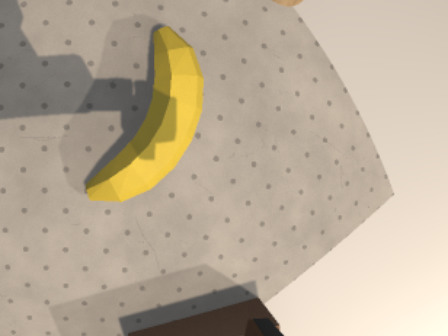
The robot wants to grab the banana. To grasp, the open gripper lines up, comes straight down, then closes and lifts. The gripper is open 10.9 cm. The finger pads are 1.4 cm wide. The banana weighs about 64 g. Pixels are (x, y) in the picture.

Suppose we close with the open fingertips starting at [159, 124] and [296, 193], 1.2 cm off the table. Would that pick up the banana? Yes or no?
No
